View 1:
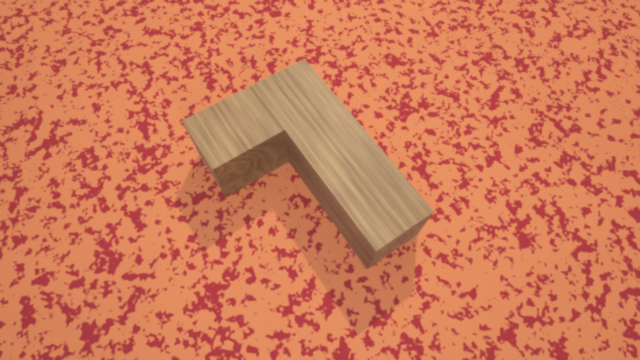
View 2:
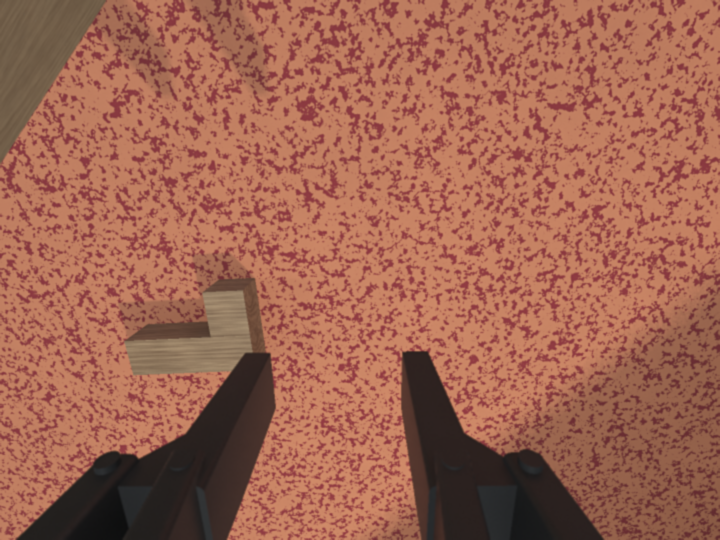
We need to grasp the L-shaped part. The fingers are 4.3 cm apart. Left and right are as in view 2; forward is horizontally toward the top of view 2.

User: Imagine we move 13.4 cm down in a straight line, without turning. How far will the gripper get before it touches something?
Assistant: All the way
